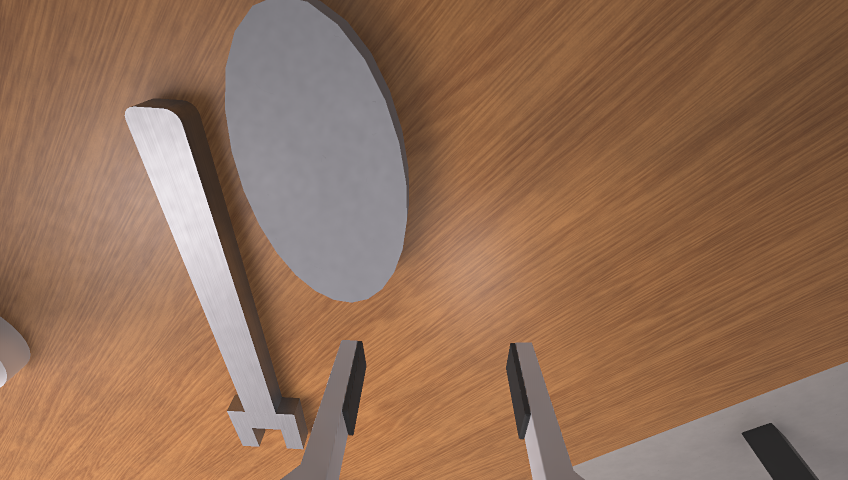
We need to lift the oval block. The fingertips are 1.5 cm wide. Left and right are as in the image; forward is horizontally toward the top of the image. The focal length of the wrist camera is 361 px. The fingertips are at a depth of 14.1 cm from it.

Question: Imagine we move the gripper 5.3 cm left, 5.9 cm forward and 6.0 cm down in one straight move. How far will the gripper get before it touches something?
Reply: About 8.3 cm

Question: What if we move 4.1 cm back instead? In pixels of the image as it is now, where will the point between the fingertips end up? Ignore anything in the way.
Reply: (434, 412)
